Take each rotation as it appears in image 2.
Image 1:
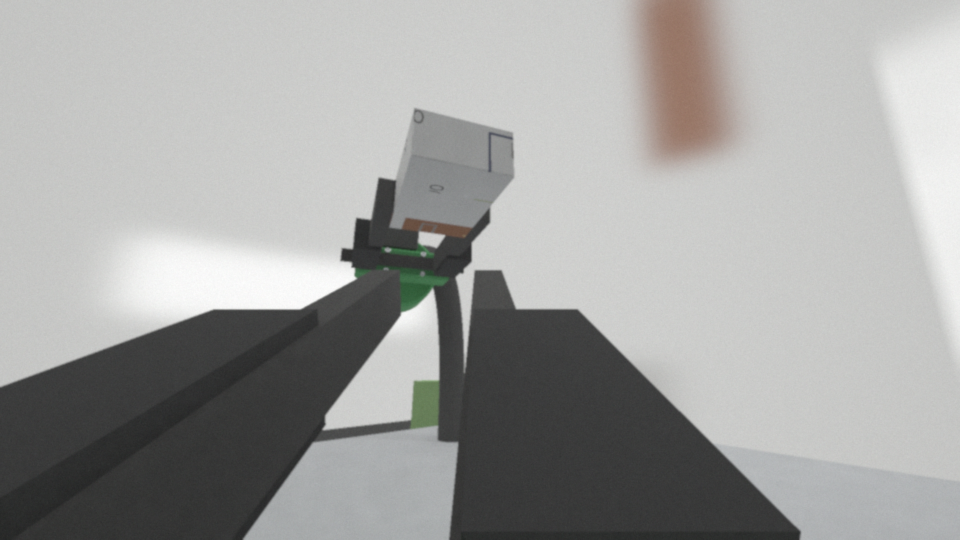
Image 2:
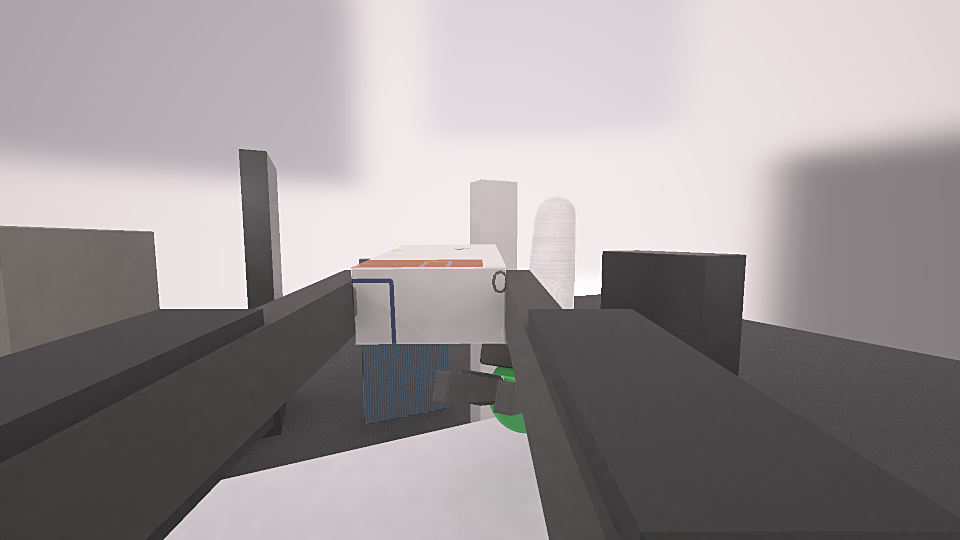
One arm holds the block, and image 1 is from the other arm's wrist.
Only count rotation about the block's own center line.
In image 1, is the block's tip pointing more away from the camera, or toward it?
toward
